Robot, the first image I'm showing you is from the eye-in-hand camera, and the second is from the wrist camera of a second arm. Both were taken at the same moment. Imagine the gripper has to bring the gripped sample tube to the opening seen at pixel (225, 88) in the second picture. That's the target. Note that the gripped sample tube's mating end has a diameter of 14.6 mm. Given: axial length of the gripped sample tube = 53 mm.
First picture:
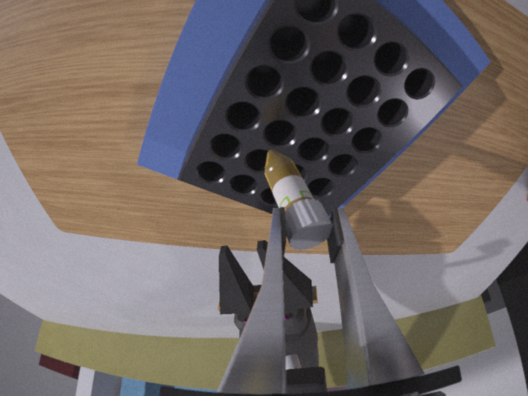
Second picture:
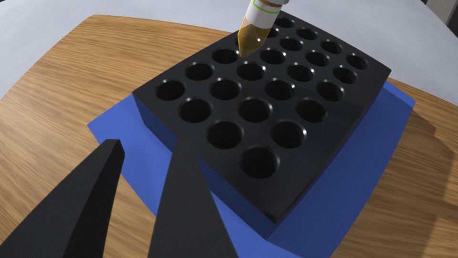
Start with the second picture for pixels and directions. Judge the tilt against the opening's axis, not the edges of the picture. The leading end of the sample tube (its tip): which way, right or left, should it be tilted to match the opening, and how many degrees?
Right, 15.8°
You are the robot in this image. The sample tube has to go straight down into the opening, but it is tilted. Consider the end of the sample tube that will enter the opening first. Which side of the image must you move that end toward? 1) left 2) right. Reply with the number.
2
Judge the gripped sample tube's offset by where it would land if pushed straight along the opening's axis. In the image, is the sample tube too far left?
No
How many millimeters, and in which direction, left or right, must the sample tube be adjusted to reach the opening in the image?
9.5 mm, left
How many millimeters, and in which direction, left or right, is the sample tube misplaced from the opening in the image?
9.5 mm, right
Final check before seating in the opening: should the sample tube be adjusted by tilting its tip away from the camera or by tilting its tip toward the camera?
It should be adjusted by tilting its tip 3.7° toward the camera.
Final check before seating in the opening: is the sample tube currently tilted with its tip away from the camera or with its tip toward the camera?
It is tilted with its tip 3.7° away from the camera.
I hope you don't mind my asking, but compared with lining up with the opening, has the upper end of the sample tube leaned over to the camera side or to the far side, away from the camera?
Camera side
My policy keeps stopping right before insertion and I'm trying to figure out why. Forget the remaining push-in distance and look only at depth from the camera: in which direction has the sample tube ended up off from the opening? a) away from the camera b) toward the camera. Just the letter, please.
a
